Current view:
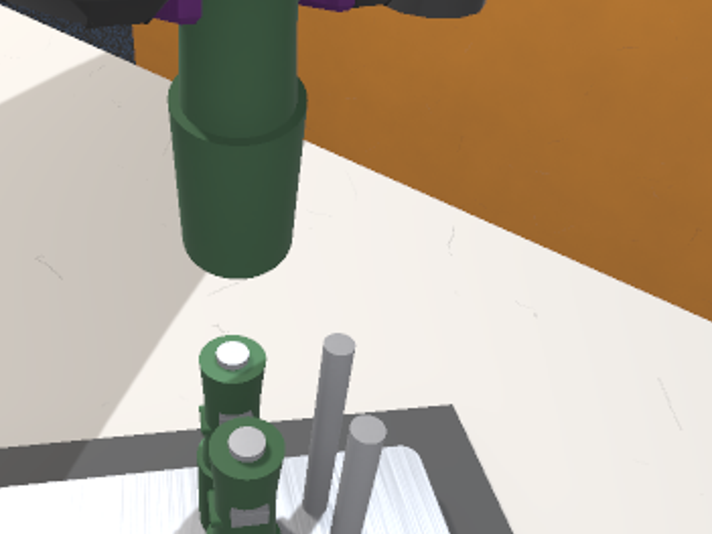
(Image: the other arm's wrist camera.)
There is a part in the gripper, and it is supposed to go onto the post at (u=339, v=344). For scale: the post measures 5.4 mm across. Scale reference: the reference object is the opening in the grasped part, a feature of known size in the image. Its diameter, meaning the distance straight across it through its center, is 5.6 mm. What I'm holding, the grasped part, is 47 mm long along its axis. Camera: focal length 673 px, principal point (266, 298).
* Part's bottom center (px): (237, 235)
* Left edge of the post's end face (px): (323, 342)
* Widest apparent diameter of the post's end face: 32 px
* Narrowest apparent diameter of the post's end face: 22 px
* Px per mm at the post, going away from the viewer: 4.2
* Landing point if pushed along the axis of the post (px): (235, 407)

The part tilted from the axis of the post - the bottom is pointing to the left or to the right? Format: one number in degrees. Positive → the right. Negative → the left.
-1

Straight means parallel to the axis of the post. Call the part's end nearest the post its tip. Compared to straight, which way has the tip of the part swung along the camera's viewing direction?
Away from the camera

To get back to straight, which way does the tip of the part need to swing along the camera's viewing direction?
Toward the camera

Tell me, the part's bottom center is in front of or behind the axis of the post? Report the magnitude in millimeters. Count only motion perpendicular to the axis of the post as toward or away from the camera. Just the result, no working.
In front, 15.9 mm

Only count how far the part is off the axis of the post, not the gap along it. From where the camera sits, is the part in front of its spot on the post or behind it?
in front
